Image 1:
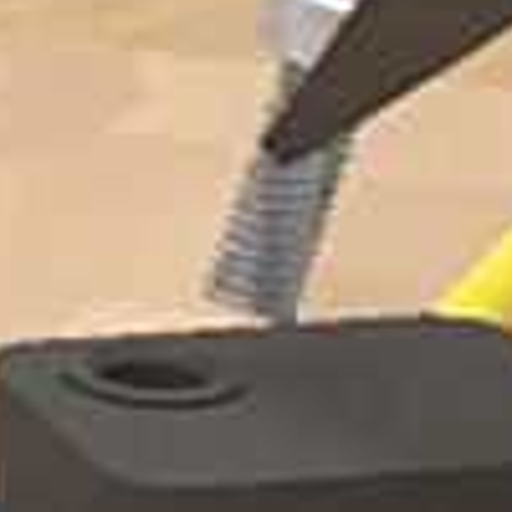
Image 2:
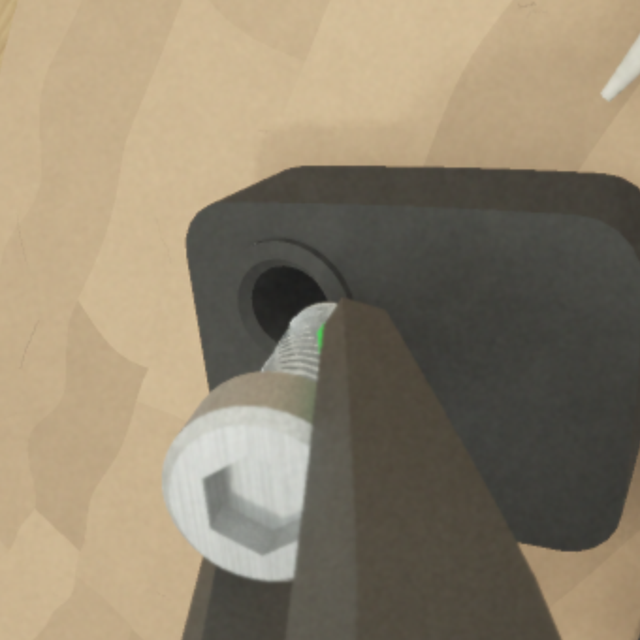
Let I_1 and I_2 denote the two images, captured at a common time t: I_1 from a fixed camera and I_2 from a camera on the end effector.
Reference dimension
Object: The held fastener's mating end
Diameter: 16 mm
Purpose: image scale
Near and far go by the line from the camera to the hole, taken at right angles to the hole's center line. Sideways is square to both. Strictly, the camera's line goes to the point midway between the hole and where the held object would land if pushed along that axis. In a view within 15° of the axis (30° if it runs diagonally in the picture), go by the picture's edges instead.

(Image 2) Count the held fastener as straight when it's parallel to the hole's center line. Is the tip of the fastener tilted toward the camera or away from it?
away
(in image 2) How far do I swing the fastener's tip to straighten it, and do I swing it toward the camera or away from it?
15°, toward the camera
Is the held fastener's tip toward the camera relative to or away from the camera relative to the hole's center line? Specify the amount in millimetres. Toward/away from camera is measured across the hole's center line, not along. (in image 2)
toward, 10.9 mm
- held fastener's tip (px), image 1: [246, 306]
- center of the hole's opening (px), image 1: [153, 367]
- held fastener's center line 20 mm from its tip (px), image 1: [288, 187]
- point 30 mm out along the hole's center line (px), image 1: [164, 187]
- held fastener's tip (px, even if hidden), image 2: [331, 343]
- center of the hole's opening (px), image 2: [284, 312]
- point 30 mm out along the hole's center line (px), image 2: [194, 379]
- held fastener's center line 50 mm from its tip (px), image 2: [259, 500]
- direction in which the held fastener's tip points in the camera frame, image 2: [0.28, -0.39, 0.88]
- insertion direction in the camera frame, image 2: [0.54, -0.41, 0.73]
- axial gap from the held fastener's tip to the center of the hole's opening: 9.5 mm
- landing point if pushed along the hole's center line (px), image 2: [354, 322]
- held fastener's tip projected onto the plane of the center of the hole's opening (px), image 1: [242, 363]
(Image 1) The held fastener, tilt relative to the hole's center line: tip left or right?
left
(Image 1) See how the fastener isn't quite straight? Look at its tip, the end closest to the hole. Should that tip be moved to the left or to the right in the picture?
Right
